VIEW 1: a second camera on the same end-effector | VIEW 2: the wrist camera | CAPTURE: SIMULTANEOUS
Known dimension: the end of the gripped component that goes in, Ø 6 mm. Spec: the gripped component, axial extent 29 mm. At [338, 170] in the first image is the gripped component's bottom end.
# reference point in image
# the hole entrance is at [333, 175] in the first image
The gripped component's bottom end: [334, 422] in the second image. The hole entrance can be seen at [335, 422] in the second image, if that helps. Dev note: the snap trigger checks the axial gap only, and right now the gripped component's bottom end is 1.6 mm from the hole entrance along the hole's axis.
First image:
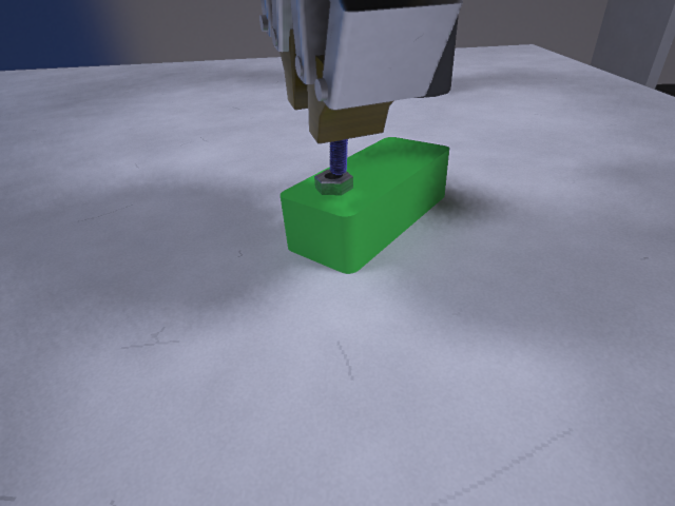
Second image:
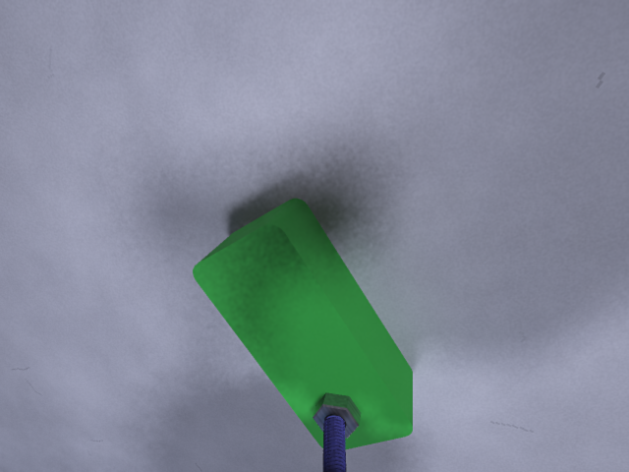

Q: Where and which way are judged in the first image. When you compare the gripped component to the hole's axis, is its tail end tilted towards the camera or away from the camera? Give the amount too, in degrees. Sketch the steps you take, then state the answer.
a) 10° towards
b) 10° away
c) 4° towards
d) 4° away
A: If it were straight, the gripped component would be seen about 68° from end-on
It's seen about 58° from end-on
Its tail end leans 68 - 58 = 10° towards the camera, so its tip points away from the camera
Answer: a
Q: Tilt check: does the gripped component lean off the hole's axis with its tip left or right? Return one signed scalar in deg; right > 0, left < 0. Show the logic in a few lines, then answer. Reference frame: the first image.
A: Tip at [338, 170]
10 mm back along its center line: [338, 143]
If it were straight, that would be at [336, 141]
The difference has a component of 2.0 px right
At about 3.05 px/mm, that's 2.0 / 3.05 = 0.7 mm
Its tail end leans asin(0.7 / 10) = 4° that way, so its tip points left
Answer: -4
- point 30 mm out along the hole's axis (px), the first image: [327, 82]
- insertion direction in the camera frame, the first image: [0.06, 0.83, 0.56]
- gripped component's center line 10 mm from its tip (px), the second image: [334, 456]
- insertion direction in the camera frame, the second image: [0.24, -0.39, 0.89]
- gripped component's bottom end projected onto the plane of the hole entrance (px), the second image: [335, 417]
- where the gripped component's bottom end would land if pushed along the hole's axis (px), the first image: [338, 174]
